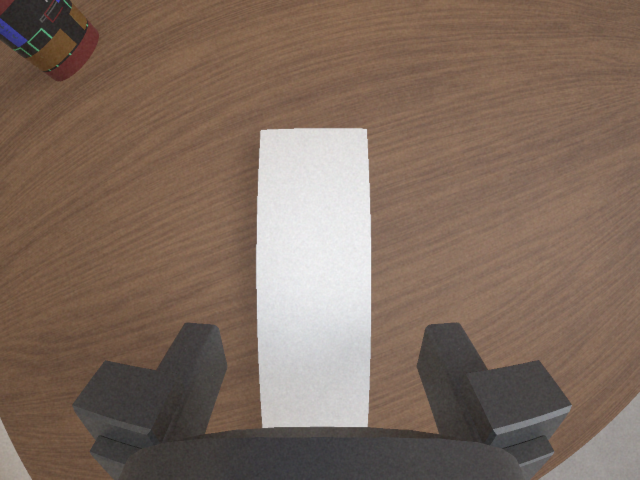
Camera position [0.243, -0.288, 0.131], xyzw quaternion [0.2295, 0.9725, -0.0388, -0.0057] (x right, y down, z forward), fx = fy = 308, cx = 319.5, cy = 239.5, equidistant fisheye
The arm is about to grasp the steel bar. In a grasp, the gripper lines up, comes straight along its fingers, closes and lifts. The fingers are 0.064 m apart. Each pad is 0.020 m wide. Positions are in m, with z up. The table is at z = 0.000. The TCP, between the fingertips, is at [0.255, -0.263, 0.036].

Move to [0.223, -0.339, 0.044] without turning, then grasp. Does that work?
No.

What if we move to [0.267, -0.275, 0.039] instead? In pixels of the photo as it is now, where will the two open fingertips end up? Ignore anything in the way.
[176, 330] and [374, 336]

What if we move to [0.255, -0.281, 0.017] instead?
[218, 293] and [386, 295]

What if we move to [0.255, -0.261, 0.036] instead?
[227, 352] and [422, 352]
